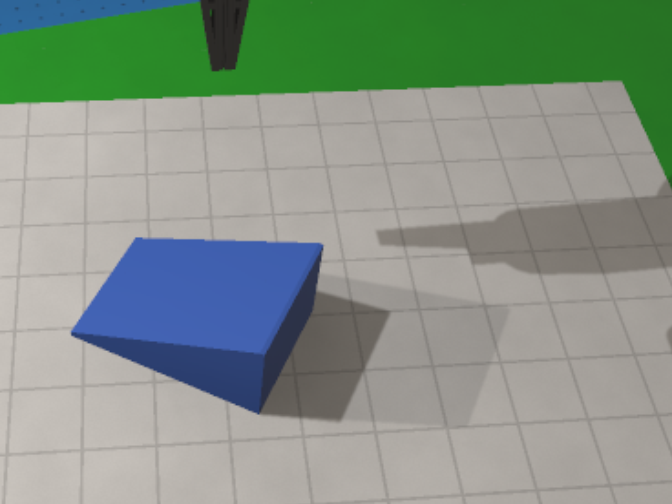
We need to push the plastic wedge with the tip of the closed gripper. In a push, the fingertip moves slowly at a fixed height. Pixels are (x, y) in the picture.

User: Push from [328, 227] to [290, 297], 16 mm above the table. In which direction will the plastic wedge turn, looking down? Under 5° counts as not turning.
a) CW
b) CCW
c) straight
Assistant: a
